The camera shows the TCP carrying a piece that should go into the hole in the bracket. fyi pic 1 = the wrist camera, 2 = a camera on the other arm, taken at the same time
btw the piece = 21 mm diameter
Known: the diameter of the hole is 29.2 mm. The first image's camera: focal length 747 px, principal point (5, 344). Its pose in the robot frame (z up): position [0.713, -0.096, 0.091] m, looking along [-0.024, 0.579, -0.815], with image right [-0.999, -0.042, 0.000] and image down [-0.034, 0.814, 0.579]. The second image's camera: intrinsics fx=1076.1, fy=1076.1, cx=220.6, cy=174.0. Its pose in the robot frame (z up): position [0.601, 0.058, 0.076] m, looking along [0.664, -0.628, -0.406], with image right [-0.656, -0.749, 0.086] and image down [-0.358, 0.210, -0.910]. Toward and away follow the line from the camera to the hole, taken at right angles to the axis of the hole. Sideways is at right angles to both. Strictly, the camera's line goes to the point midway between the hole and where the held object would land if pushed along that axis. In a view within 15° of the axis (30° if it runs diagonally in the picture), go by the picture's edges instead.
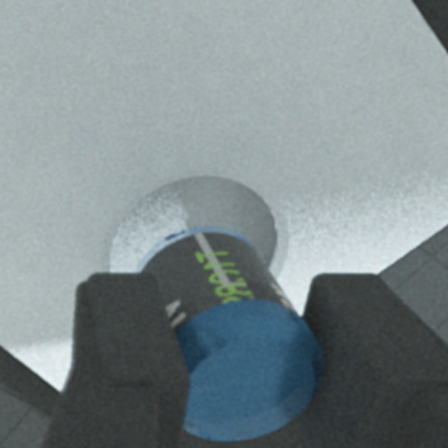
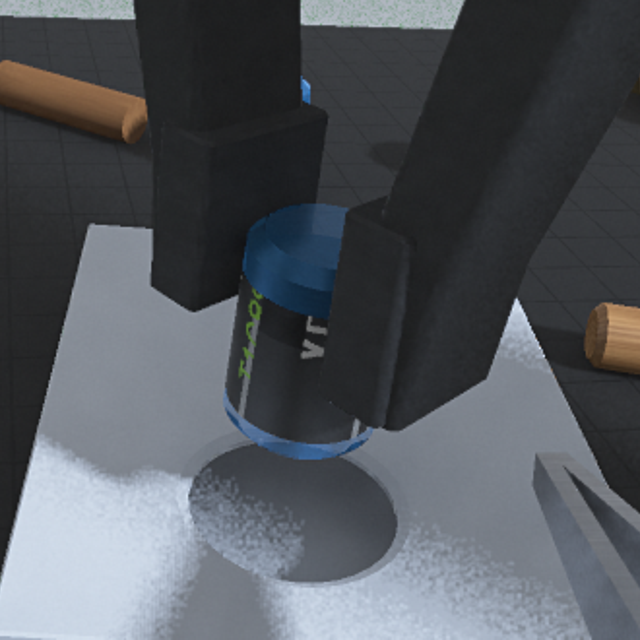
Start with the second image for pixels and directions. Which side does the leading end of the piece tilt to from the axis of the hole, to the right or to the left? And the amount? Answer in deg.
2° left
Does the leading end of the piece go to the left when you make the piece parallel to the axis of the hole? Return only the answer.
no
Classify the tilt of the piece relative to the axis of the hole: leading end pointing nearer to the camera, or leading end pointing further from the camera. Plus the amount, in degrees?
1° further
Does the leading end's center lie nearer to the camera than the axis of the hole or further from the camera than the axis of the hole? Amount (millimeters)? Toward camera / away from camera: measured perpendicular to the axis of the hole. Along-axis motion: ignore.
3 mm further
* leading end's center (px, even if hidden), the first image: (192, 278)
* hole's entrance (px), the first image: (194, 256)
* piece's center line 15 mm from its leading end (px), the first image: (218, 331)
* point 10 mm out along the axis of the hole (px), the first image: (206, 286)
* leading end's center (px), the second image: (297, 418)
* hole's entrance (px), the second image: (293, 498)
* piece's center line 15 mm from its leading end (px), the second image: (314, 327)
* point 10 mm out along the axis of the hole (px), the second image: (301, 440)
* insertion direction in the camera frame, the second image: [-0.09, 0.91, 0.41]
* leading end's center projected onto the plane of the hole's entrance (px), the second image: (288, 481)
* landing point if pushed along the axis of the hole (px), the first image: (179, 246)
